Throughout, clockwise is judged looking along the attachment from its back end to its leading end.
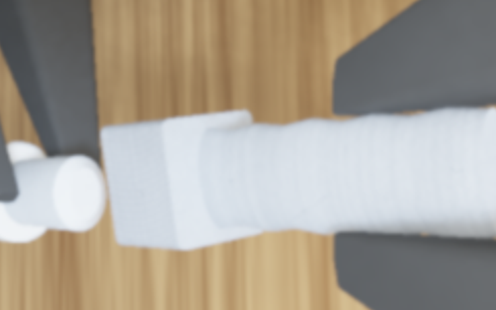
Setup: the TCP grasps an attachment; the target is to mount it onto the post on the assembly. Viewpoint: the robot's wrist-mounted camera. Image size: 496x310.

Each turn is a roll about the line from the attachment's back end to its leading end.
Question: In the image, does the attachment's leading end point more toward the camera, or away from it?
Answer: away
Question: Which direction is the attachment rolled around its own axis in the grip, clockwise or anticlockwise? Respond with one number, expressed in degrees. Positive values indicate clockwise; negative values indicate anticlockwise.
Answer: -8
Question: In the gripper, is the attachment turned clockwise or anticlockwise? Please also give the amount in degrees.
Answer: anticlockwise, 8 deg
